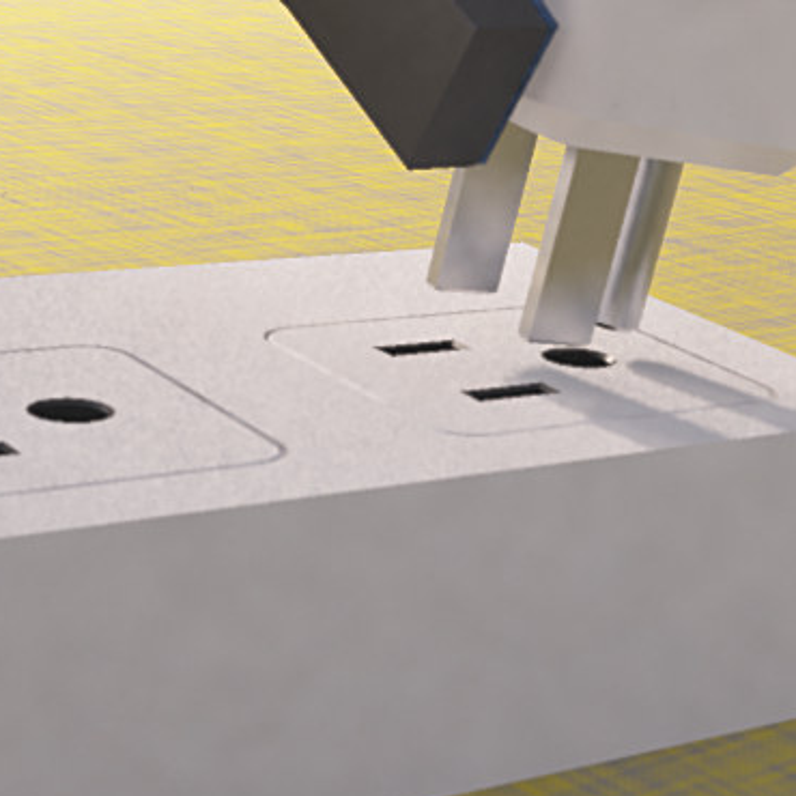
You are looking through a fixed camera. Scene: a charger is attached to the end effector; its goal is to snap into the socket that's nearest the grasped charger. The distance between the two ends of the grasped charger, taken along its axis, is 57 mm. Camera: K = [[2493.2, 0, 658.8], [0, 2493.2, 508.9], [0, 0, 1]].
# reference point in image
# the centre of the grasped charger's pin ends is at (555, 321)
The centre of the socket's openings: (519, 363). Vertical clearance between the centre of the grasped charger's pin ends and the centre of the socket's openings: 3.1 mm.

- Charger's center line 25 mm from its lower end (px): (635, 18)
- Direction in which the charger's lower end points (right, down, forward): [-0.26, 0.93, 0.27]
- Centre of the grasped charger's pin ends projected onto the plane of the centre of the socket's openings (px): (551, 358)
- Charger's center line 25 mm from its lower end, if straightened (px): (583, 10)
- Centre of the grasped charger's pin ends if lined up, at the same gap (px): (522, 326)
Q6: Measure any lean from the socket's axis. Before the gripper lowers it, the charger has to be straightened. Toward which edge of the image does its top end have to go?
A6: Left
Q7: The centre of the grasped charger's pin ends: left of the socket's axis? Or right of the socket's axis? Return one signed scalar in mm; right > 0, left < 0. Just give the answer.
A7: 2.6
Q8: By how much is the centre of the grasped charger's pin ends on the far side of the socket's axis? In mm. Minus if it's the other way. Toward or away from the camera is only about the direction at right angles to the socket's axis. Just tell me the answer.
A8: 2.5
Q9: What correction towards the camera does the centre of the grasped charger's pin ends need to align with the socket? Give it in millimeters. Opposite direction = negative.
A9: 2.5
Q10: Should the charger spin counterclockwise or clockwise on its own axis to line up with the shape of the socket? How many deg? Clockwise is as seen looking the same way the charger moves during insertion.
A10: Clockwise, 2°
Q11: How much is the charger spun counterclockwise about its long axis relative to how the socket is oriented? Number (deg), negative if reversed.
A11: 2
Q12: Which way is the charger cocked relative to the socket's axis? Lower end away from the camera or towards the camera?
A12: Towards
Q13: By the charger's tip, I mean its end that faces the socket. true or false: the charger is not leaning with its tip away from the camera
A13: true
